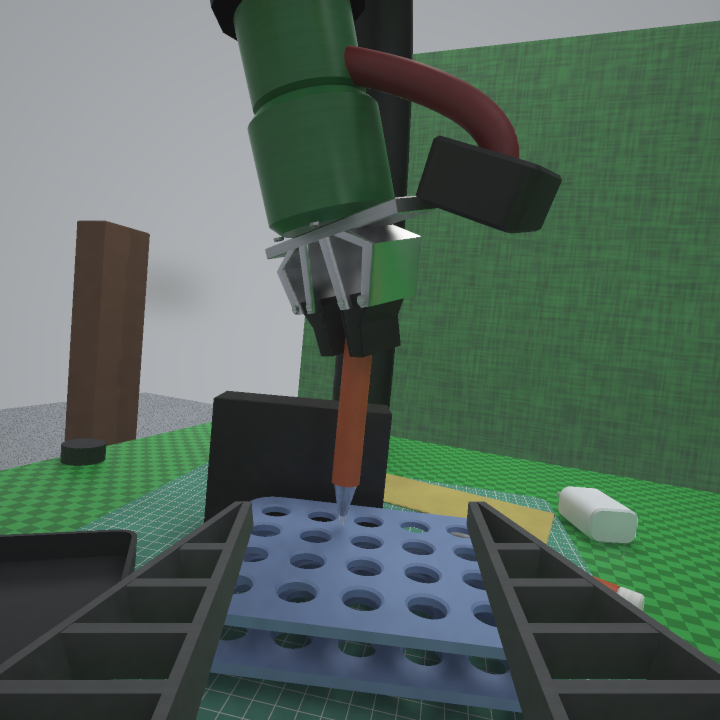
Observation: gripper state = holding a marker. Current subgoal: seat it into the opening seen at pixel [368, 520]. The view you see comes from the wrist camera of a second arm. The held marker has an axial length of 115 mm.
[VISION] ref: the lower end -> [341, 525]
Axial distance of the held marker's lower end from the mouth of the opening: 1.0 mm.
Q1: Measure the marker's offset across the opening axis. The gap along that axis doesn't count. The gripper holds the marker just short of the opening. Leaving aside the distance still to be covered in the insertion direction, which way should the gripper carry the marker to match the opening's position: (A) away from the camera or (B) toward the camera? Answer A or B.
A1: A

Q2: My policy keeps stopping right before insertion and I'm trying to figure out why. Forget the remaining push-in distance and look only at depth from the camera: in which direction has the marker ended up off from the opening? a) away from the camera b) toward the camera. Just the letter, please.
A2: b
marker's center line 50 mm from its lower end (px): [350, 428]
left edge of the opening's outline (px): [354, 519]
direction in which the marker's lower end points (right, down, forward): [-0.10, 0.99, 0.06]
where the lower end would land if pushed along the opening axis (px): [341, 527]
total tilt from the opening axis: 0°
